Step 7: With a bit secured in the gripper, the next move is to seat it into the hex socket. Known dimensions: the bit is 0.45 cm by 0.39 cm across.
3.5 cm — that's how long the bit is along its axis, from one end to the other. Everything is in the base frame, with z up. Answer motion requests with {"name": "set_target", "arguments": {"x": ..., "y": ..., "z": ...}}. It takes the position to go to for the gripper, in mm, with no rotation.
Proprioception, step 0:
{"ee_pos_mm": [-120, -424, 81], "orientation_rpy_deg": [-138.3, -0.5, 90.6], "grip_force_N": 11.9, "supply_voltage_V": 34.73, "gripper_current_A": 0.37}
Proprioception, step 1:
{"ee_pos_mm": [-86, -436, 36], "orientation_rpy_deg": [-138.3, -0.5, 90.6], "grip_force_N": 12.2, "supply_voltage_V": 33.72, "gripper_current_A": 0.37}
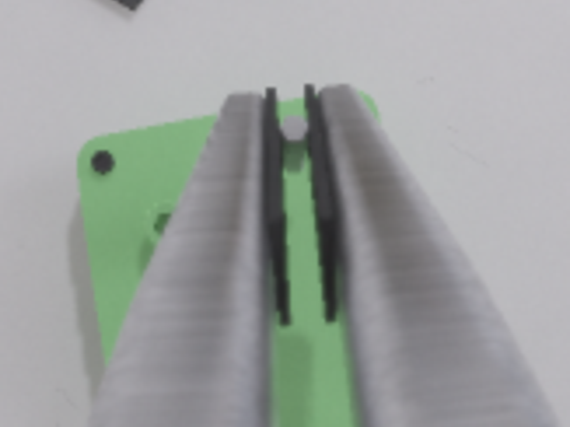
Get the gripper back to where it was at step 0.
{"name": "set_target", "arguments": {"x": -120, "y": -424, "z": 81}}
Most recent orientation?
[-138.3, -0.5, 90.6]
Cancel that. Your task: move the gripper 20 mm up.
{"name": "set_target", "arguments": {"x": -86, "y": -436, "z": 56}}
